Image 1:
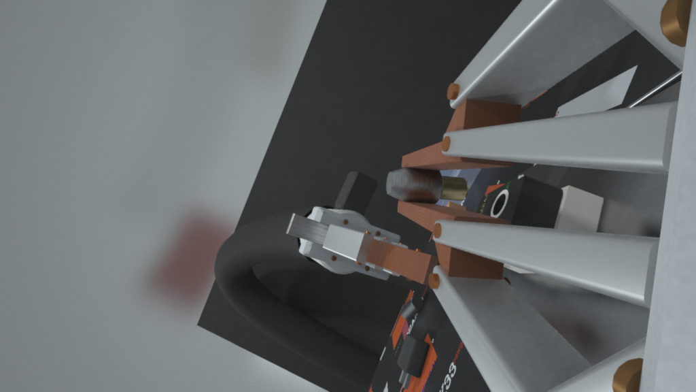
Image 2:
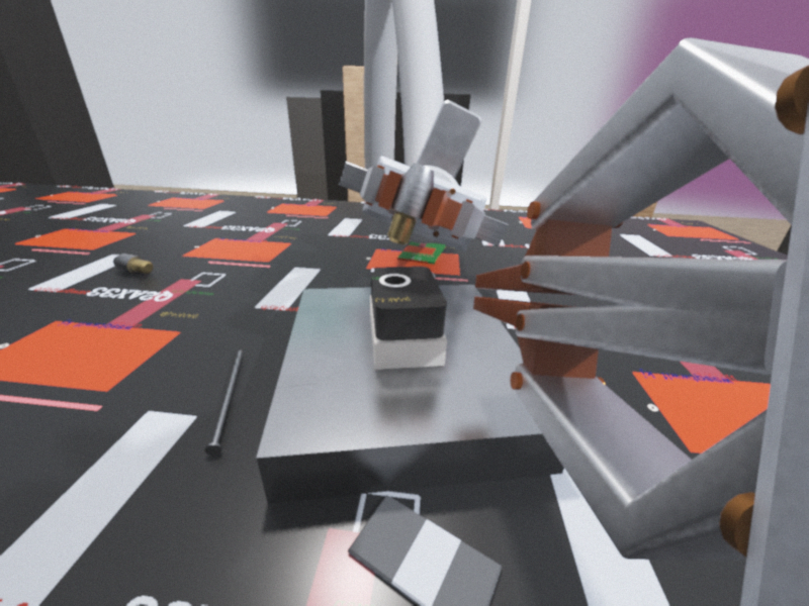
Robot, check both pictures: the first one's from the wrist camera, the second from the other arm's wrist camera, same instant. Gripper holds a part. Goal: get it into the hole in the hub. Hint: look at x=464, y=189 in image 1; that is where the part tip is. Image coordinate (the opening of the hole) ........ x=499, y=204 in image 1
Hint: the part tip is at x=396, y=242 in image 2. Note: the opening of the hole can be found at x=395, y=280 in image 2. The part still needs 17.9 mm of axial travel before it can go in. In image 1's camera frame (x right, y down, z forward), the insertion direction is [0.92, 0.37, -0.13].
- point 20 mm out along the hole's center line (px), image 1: x=457, y=188
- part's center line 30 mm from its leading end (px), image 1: x=401, y=184
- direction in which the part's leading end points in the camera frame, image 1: [0.99, 0.08, 0.09]
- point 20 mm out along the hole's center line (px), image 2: x=395, y=240
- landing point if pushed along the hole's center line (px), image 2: x=395, y=276
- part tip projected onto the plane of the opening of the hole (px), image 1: x=503, y=204

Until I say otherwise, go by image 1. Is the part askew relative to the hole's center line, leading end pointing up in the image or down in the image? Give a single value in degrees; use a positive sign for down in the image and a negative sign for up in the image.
-15

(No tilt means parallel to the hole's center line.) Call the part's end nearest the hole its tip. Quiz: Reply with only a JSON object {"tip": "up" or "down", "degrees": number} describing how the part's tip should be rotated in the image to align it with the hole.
{"tip": "down", "degrees": 15}

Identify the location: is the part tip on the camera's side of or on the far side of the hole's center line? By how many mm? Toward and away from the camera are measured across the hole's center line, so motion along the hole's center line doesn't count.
camera's side, 4.2 mm

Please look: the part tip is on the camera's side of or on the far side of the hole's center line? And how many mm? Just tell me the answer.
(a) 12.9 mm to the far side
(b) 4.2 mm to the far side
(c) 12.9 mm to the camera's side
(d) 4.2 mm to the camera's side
d

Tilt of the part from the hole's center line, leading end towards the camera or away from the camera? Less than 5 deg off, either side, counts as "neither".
away

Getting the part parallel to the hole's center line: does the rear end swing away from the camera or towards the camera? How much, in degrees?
away, 16 deg

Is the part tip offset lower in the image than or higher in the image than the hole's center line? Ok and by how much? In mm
higher, 0.7 mm
